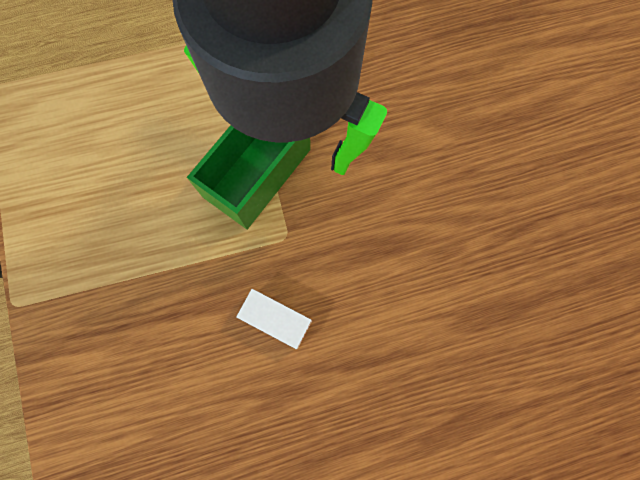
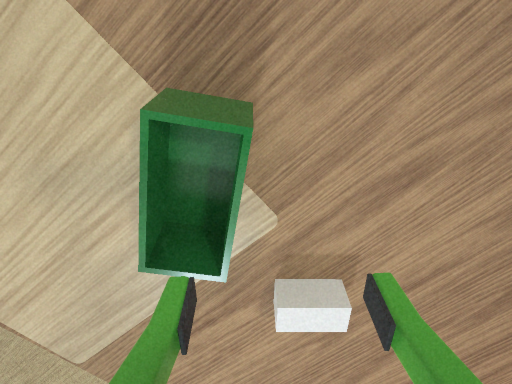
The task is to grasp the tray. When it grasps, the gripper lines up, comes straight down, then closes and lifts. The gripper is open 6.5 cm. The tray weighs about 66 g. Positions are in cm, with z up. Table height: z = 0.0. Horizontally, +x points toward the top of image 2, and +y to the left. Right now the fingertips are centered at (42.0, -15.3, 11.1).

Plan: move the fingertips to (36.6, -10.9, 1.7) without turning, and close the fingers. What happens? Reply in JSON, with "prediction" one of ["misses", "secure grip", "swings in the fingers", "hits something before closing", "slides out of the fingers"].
{"prediction": "slides out of the fingers"}

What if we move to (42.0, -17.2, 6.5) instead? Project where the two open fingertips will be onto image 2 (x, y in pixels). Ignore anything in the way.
(246, 221) and (374, 219)

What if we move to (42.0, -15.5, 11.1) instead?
(202, 288) and (370, 285)

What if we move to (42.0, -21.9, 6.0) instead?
(336, 216) and (459, 214)
